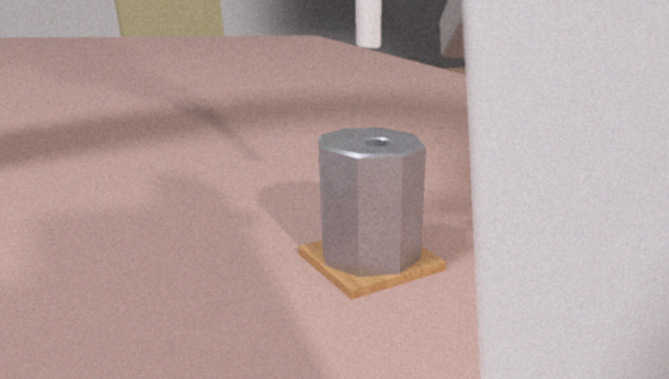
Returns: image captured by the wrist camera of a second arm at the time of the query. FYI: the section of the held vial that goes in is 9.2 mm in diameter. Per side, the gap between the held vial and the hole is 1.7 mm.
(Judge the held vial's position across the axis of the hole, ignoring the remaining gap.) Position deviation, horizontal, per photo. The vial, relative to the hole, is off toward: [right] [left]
Left

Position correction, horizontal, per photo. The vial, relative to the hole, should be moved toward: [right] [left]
Right
